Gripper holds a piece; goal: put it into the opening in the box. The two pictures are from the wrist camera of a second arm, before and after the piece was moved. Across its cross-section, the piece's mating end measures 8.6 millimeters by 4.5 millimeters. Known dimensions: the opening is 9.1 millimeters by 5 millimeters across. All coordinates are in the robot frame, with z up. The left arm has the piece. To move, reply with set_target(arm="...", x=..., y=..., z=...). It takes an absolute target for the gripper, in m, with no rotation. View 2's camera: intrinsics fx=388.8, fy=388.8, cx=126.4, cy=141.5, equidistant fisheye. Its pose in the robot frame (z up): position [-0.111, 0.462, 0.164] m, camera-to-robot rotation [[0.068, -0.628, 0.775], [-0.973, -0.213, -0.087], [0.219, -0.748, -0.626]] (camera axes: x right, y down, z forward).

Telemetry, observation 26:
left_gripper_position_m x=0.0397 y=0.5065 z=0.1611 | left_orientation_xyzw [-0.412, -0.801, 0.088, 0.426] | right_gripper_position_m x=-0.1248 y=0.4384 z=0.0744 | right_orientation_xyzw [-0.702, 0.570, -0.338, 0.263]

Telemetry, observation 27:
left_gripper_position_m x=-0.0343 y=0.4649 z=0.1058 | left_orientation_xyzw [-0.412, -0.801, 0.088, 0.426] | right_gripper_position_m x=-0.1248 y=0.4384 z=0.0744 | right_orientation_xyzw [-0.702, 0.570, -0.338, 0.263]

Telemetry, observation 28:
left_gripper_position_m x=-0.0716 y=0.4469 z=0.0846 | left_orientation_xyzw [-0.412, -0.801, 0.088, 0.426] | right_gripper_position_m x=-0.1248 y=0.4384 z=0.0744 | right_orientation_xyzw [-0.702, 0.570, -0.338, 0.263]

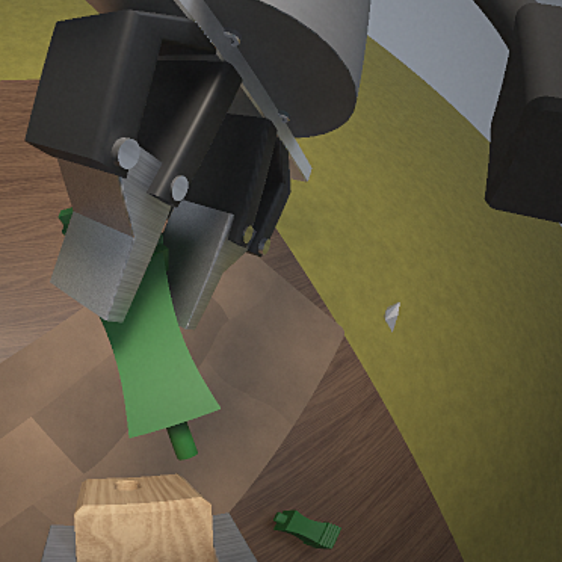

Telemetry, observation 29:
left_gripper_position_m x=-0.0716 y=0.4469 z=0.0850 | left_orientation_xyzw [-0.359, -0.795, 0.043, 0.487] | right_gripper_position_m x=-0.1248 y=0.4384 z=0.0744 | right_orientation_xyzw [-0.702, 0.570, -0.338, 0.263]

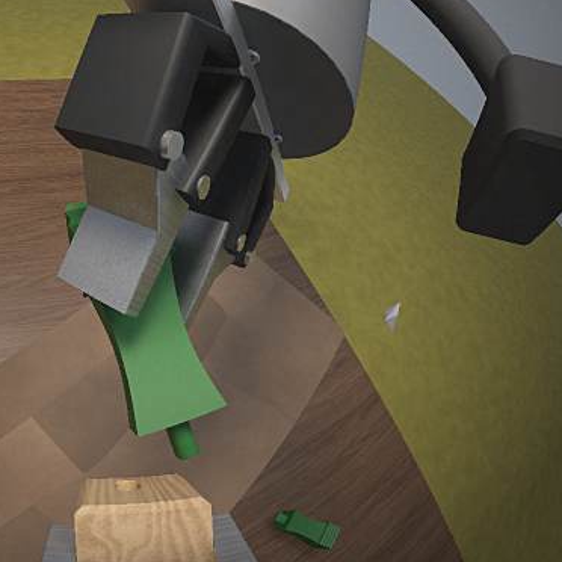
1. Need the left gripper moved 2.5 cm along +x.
set_target(arm="left", x=-0.0466, y=0.4469, z=0.0850)

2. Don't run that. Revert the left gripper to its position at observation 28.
set_target(arm="left", x=-0.0716, y=0.4469, z=0.0846)
